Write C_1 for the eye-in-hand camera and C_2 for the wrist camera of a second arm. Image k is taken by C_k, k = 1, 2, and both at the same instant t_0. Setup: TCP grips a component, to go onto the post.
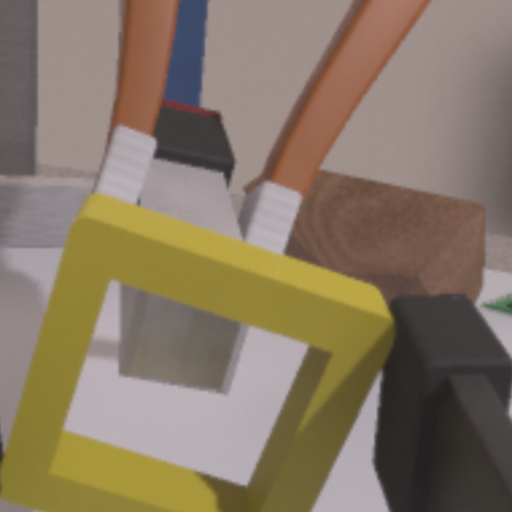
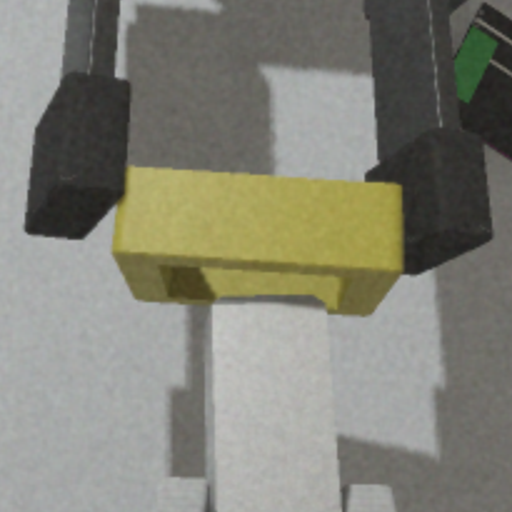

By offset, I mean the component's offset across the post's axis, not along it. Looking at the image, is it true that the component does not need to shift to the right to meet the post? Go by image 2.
No
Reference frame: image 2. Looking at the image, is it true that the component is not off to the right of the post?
Yes
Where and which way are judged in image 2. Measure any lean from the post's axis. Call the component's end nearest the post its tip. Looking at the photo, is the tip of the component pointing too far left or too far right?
It's pointing too far left.
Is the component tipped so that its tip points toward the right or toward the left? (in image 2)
Its tip points toward the left.
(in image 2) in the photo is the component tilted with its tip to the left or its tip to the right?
left
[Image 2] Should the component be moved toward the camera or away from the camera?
toward the camera
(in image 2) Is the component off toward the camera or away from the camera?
away from the camera
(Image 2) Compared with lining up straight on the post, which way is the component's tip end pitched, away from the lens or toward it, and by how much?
Away from the lens, 3°
